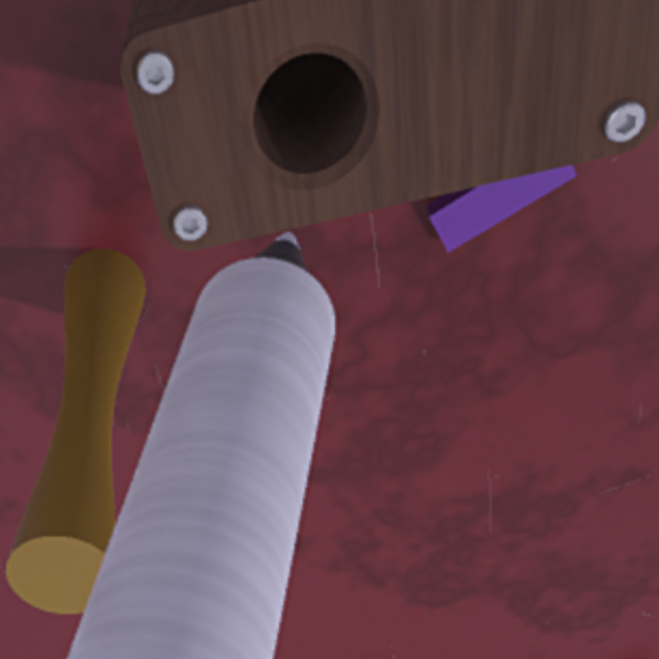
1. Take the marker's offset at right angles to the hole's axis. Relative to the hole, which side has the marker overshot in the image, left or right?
Left
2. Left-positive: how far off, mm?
5 mm
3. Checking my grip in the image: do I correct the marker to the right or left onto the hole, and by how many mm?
Right, 5 mm
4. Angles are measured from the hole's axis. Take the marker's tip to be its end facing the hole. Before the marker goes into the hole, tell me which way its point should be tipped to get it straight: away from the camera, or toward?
Toward
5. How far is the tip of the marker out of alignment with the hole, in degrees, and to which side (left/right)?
10 degrees, right
